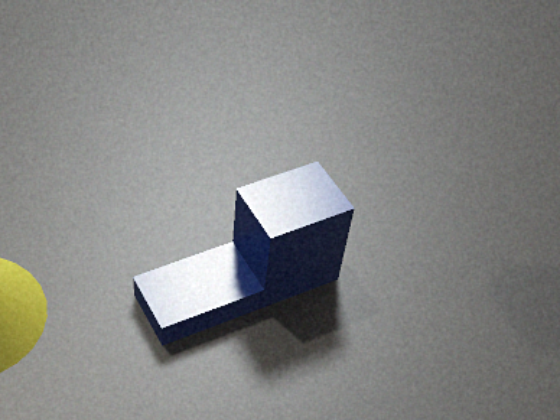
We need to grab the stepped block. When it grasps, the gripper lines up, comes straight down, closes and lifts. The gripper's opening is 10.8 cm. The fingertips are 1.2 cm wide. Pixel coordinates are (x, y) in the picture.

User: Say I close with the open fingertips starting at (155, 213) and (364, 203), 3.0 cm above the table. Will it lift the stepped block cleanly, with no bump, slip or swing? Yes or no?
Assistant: No
